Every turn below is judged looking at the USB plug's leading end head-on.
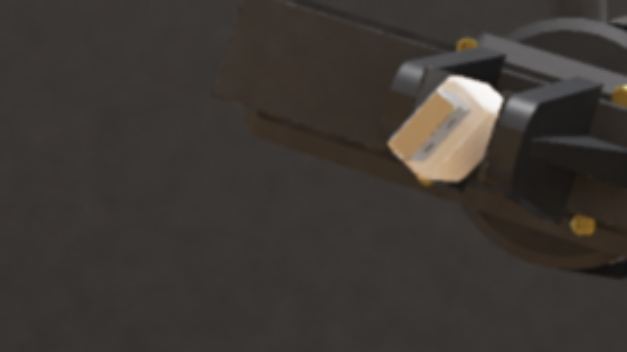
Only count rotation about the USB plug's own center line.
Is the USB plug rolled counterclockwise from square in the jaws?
No
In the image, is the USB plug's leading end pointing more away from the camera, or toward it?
Toward
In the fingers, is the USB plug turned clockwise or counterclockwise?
Clockwise
